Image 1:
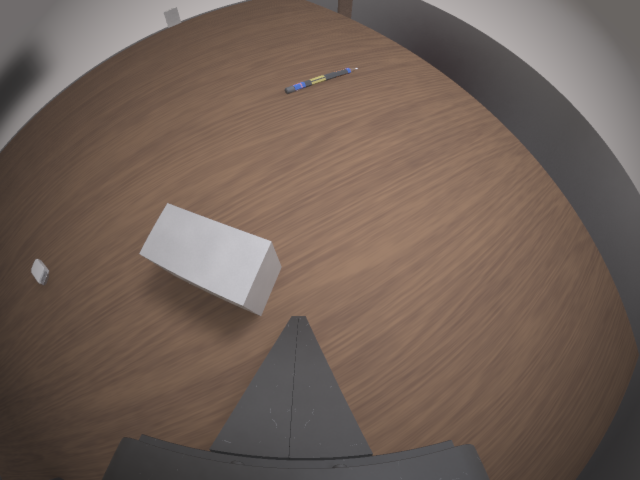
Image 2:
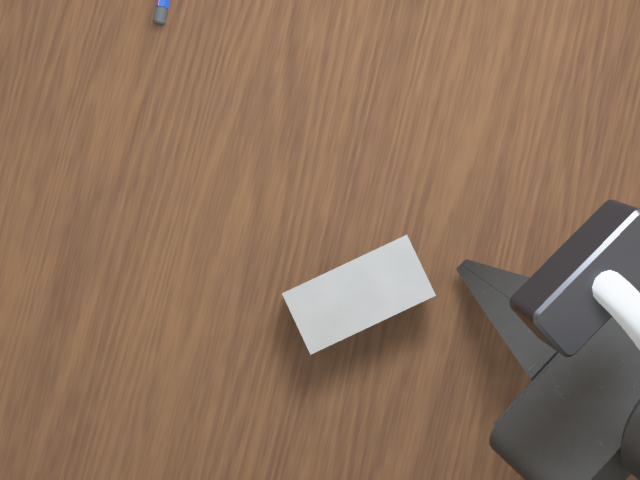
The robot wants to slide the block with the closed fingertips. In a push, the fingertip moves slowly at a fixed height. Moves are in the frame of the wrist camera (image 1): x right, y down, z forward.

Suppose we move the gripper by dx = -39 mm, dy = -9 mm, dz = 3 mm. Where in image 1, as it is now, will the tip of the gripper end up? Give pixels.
(241, 303)

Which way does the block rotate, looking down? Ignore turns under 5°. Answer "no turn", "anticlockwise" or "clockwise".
clockwise

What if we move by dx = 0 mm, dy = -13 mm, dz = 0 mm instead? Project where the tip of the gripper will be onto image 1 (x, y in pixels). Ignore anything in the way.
(298, 300)

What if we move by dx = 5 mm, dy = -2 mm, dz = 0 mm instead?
(306, 317)
